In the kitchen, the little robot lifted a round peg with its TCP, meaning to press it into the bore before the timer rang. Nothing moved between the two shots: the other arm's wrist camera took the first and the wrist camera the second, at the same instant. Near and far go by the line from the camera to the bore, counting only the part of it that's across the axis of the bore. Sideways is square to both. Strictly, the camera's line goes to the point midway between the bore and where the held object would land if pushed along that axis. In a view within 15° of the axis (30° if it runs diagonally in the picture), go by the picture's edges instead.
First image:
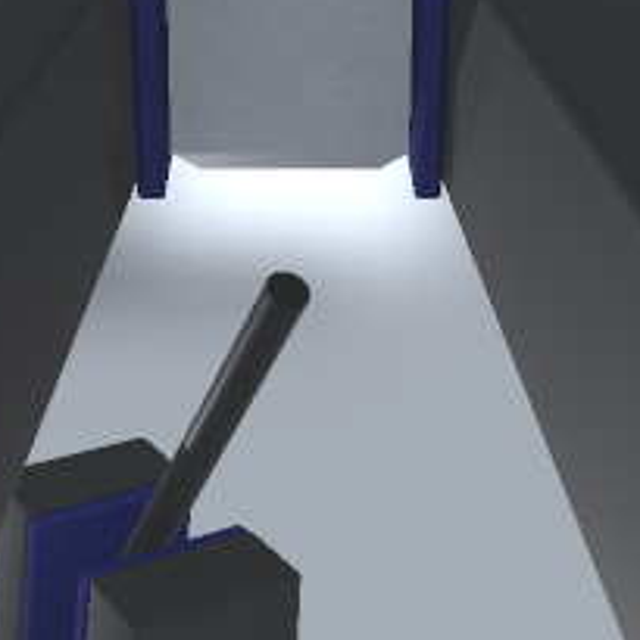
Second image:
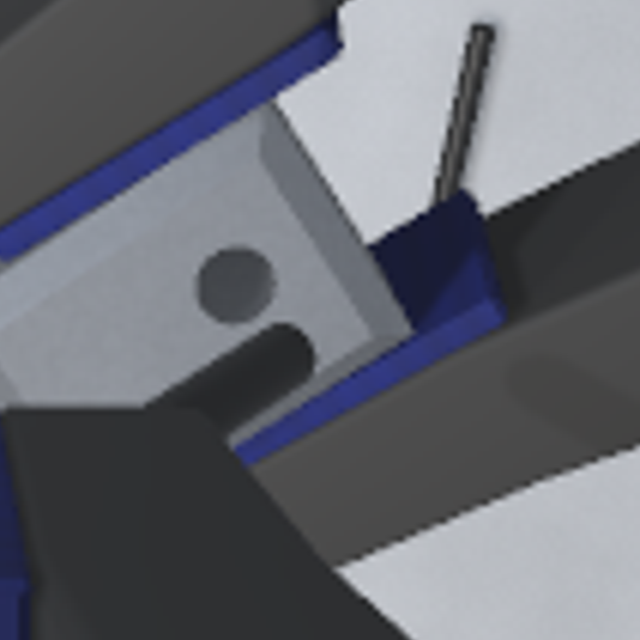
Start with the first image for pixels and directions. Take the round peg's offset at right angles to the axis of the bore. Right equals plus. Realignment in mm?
-1 mm

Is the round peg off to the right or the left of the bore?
It's off to the right.

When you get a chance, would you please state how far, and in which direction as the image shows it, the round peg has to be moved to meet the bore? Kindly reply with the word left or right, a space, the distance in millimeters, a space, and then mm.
left 1 mm

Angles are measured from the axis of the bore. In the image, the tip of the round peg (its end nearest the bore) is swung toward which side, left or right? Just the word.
right

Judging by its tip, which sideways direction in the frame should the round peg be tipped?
Left

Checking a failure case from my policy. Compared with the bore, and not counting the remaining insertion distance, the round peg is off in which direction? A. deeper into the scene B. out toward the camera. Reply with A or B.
B

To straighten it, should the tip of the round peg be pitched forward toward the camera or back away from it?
The tip should be pitched back away from the camera.

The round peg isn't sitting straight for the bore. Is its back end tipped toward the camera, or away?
Away

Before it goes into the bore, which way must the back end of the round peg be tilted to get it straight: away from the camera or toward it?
The back end must be tilted 26° toward the camera.
